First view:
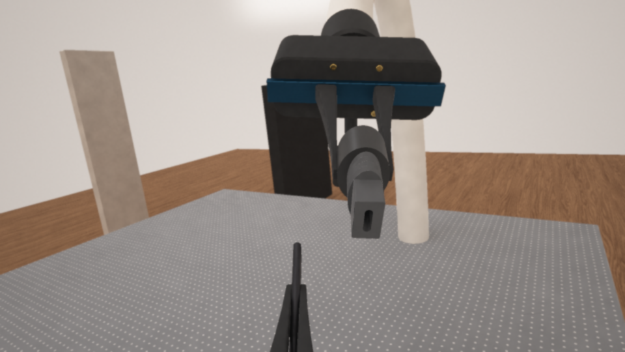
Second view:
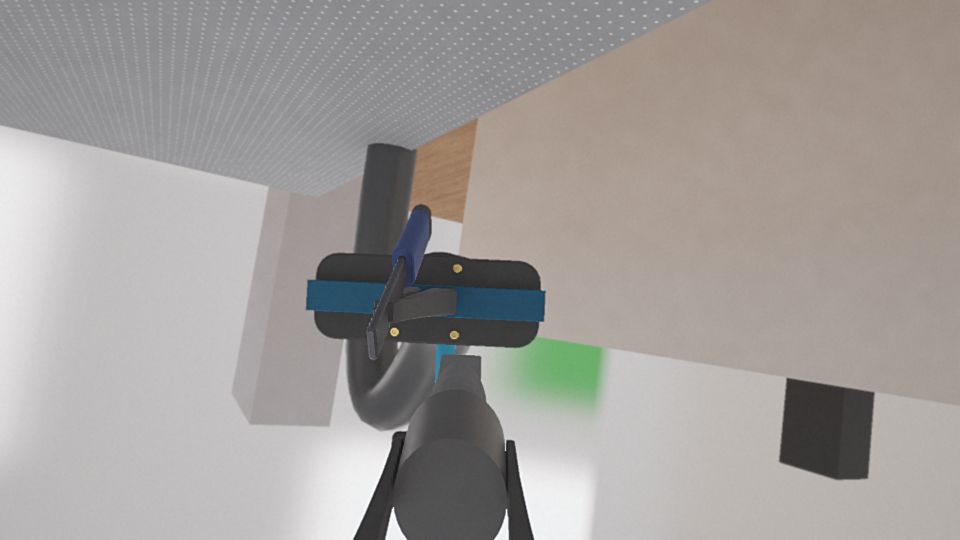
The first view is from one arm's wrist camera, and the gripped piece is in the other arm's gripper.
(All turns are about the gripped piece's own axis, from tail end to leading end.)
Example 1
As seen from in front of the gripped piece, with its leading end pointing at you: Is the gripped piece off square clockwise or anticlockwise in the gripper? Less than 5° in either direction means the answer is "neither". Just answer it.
neither

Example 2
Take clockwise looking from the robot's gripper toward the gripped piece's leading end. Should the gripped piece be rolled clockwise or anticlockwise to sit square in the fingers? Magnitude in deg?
0.0°

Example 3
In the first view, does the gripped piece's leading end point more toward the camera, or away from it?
toward
